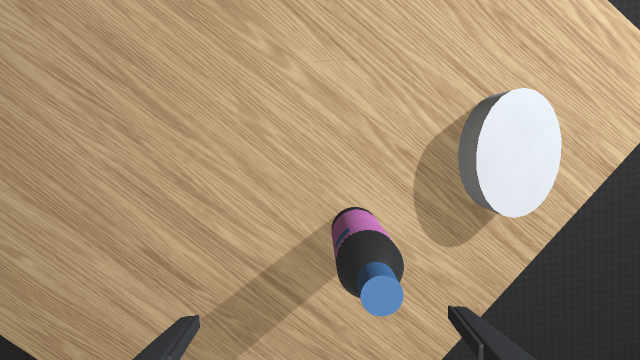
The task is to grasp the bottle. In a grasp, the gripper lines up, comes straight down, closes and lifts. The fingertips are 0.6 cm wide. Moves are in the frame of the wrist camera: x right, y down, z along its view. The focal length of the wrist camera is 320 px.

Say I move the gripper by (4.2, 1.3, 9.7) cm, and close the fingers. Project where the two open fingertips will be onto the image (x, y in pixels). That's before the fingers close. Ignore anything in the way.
(307, 279) and (452, 274)

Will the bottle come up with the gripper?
Yes.
